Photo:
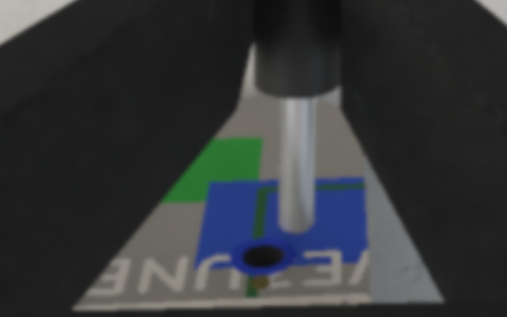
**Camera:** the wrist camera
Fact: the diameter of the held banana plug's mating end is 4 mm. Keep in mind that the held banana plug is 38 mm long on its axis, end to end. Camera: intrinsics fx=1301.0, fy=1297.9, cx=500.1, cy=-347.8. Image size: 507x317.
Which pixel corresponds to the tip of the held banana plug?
(296, 227)

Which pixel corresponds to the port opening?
(263, 256)

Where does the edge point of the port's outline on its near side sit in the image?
(262, 268)

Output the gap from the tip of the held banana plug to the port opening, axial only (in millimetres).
2.0

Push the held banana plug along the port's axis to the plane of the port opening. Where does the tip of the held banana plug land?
(296, 243)

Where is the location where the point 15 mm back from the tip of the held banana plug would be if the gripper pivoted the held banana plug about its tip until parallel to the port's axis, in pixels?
(298, 103)

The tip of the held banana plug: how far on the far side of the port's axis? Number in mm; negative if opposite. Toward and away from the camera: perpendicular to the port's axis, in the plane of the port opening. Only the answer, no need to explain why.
2.2

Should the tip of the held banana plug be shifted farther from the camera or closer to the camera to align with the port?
Closer

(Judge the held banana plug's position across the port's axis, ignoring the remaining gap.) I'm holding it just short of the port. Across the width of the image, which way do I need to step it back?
To the left.
